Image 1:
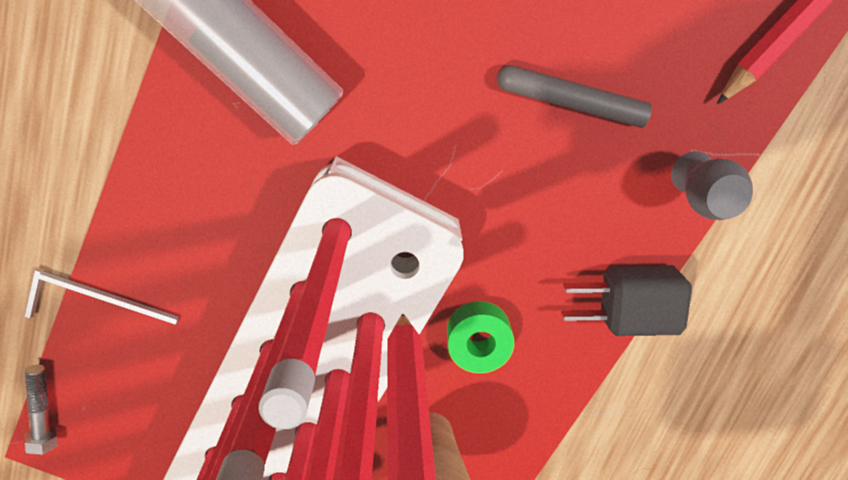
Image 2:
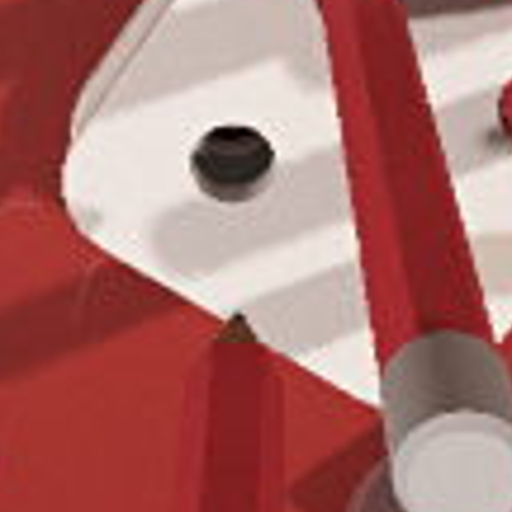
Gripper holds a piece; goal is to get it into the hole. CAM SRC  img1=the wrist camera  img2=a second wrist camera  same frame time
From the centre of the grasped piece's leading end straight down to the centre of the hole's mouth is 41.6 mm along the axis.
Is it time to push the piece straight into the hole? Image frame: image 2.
Yes. It's lined up and straight, so guide it straight in.
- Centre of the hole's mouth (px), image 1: (405, 265)
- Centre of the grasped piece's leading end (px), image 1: (402, 314)
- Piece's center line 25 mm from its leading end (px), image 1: (405, 355)
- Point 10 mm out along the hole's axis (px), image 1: (404, 276)
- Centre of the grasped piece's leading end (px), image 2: (238, 315)
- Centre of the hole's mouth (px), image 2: (233, 163)
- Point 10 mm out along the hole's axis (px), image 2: (233, 195)
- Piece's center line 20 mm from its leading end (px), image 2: (233, 405)
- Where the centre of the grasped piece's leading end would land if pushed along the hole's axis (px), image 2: (235, 166)
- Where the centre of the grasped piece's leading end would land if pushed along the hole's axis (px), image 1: (404, 264)
